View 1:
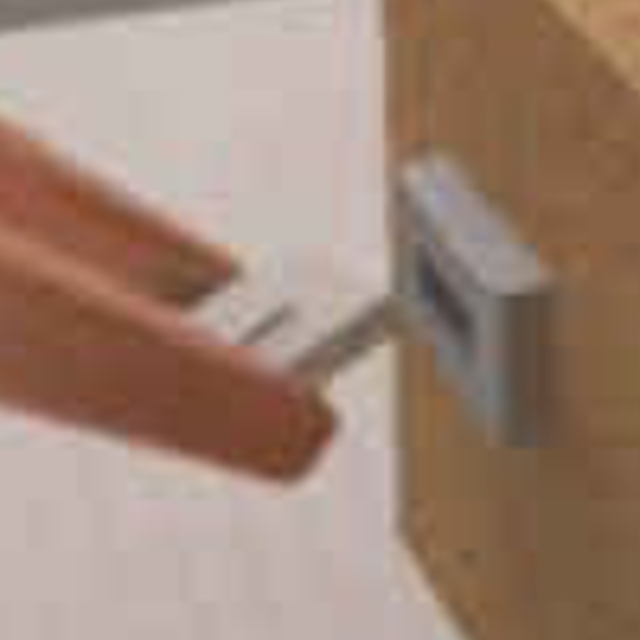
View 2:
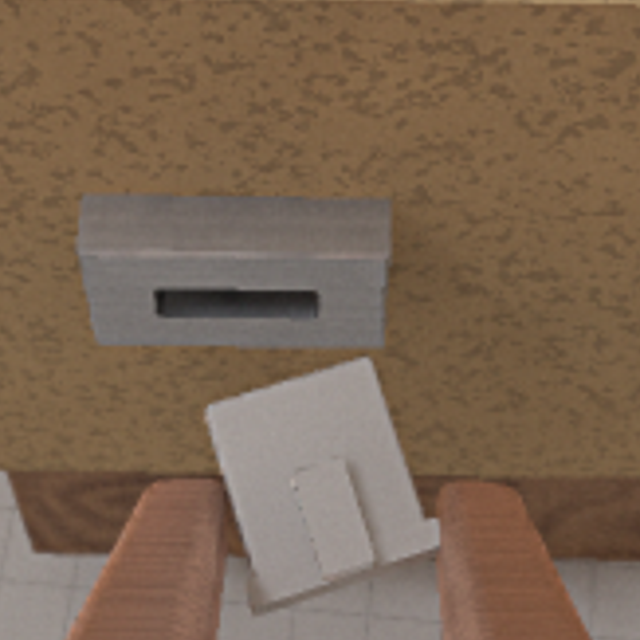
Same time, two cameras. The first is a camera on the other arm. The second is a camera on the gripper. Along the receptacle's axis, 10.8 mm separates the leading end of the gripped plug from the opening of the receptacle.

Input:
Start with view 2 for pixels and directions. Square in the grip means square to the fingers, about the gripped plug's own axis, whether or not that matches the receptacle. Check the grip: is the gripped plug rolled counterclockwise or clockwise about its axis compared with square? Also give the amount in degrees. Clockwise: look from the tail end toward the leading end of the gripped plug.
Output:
Clockwise, 2°
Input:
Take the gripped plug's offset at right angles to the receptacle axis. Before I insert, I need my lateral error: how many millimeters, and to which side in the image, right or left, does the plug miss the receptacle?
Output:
4.3 mm, right
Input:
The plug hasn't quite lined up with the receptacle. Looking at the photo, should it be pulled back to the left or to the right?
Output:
It should be pulled back to the left.
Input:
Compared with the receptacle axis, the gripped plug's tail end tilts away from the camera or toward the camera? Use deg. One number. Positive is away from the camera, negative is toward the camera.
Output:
11
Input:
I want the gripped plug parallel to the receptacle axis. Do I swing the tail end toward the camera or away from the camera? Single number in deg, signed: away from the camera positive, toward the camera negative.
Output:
-11
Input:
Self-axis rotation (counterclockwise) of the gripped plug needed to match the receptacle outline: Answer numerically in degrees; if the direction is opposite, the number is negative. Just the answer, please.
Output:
0
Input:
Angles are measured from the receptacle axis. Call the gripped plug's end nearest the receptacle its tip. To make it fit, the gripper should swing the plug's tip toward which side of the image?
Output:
Right
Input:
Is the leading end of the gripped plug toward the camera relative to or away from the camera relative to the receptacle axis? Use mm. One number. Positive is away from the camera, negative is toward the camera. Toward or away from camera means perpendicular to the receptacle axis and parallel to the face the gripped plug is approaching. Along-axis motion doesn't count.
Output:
-7.6
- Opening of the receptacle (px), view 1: [444, 304]
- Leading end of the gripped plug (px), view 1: [348, 285]
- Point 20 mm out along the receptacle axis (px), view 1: [236, 351]
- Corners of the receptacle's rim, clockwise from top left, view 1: [416, 245], [472, 318], [473, 366], [418, 291]
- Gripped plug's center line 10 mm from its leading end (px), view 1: [260, 344]
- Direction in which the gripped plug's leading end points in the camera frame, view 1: [0.77, -0.45, 0.45]
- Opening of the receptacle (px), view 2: [236, 304]
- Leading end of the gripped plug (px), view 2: [287, 386]
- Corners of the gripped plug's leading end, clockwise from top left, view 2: [204, 405], [370, 353], [367, 368], [206, 419]
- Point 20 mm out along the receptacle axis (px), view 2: [224, 540]
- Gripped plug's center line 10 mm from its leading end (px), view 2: [327, 514]
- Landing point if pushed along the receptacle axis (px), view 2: [292, 261]
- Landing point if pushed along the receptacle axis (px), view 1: [462, 260]
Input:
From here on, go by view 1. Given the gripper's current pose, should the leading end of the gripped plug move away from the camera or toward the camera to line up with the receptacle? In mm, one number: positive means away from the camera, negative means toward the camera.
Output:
8.0
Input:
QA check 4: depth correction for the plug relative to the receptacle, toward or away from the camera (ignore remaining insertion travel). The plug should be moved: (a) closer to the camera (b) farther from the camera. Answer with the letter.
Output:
b
